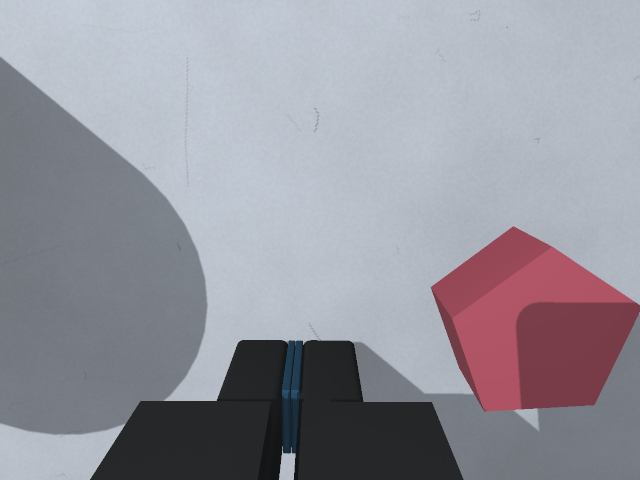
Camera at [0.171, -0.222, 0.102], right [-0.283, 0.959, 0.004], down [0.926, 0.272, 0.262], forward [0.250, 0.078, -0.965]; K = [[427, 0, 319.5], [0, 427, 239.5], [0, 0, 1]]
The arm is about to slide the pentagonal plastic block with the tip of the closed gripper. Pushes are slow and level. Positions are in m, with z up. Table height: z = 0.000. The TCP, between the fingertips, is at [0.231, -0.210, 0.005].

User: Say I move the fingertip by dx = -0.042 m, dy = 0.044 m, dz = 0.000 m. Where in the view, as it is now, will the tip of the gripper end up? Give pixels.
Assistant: [521, 263]

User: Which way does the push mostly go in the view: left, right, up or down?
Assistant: right

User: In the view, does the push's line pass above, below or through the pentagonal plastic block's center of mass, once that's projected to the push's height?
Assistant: Above it

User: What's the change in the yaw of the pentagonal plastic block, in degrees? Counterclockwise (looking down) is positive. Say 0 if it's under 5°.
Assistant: -53
